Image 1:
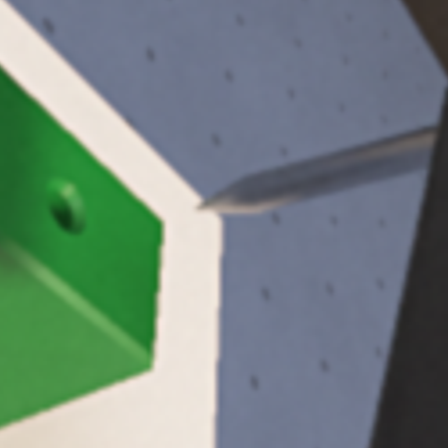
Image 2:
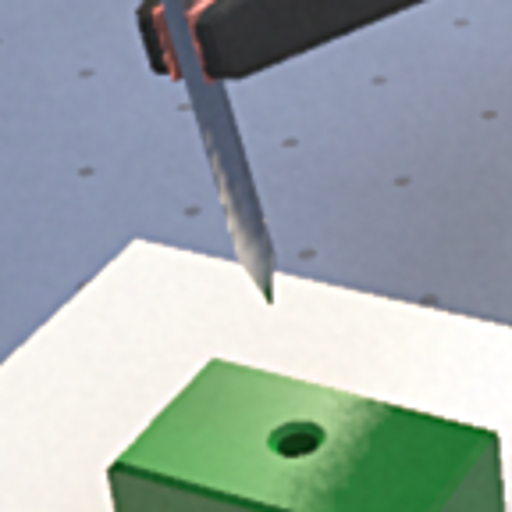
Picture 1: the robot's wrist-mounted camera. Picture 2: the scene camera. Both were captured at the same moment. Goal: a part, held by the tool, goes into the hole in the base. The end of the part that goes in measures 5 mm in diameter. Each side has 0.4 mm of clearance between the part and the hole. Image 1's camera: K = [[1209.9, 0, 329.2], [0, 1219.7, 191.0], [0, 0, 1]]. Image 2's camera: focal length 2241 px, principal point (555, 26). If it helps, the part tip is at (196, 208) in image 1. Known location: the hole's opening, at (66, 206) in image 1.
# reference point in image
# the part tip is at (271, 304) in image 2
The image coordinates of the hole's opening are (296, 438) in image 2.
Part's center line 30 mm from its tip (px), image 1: (423, 148)
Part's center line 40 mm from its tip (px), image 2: (191, 39)
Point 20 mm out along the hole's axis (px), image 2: (280, 318)
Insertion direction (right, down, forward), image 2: [0.05, 0.88, 0.48]
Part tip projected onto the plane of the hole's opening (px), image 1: (85, 256)
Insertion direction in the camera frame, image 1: [-0.87, 0.36, 0.35]
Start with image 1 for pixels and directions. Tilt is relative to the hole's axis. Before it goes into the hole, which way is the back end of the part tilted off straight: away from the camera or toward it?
The back end is tilted 6.1° away from the camera.
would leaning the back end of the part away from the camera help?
no
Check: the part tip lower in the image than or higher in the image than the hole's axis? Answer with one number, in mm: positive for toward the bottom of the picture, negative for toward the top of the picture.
7.0
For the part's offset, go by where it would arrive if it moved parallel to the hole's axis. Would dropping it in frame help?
No
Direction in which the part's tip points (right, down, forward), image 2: [0.21, 0.90, 0.39]
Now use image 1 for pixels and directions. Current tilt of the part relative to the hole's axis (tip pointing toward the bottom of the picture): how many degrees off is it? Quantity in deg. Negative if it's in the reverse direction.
-8.3
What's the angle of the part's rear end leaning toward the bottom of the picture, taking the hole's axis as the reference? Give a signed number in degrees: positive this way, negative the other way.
8.3
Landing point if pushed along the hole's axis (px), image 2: (285, 408)
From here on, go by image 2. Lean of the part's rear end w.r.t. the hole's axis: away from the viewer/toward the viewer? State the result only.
Away
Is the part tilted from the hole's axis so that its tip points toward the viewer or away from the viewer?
Toward
